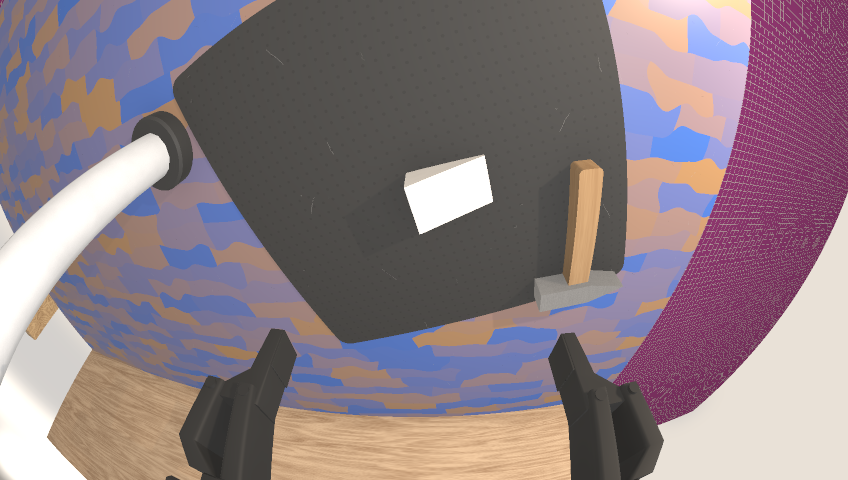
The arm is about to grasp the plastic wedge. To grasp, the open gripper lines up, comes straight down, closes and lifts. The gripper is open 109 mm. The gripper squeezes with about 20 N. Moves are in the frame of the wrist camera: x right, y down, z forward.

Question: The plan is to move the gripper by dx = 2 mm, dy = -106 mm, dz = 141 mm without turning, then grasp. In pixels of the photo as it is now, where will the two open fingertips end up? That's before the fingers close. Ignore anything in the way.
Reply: (362, 166) and (489, 168)

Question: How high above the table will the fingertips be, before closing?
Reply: 18 mm

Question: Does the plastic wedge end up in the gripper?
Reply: No

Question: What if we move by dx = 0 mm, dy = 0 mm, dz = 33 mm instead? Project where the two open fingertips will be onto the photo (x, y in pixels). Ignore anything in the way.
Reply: (316, 323) and (529, 326)

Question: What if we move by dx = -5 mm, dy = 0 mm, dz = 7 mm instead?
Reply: (286, 337) and (536, 342)

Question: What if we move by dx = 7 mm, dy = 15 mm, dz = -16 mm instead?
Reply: (297, 394) and (581, 393)

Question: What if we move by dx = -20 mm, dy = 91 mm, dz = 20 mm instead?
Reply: (296, 467) and (484, 478)

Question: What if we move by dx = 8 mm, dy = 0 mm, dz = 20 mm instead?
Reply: (324, 330) and (553, 331)

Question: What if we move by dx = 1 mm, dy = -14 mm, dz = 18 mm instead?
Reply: (307, 301) and (543, 304)

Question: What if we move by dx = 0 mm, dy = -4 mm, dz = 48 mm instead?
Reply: (325, 309) and (520, 311)

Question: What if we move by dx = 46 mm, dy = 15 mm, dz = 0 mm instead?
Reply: (402, 382) and (634, 363)
